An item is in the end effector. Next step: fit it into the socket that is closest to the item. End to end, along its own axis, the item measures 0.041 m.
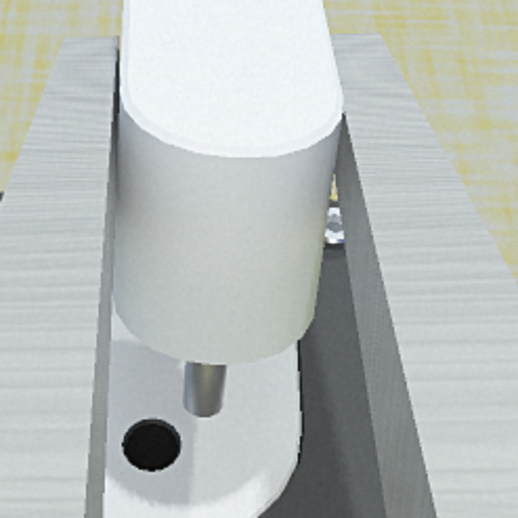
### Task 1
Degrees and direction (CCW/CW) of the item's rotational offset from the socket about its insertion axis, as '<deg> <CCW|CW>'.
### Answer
1.7 CCW
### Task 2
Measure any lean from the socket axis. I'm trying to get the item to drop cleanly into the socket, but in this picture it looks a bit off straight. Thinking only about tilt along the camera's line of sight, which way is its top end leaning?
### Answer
Away from the camera
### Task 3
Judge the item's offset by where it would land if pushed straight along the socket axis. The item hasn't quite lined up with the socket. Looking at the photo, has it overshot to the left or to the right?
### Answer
It has overshot to the right.
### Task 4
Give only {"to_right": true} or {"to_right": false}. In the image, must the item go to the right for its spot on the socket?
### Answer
{"to_right": false}
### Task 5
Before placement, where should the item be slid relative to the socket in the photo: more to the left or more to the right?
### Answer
It should be slid more to the left.
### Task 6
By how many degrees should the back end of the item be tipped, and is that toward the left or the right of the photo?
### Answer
2.2°, toward the left.
